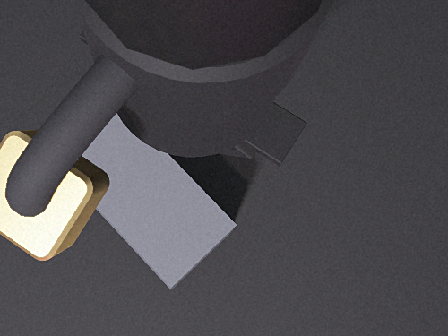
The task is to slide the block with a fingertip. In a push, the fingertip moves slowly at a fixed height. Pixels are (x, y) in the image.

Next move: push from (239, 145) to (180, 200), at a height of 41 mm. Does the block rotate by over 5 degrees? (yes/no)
yes
